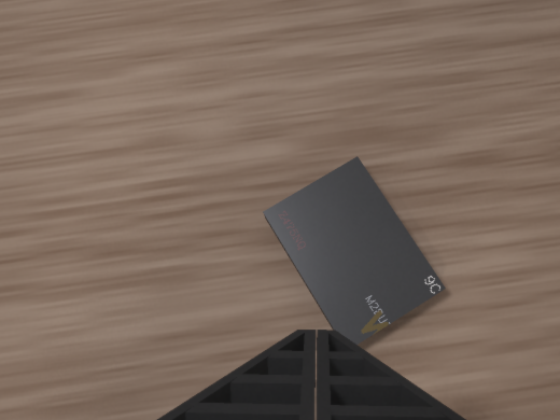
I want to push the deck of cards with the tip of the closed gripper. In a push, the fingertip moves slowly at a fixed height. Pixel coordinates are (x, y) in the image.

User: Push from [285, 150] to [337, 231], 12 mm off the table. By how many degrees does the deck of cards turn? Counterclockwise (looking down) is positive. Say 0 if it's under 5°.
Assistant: 0
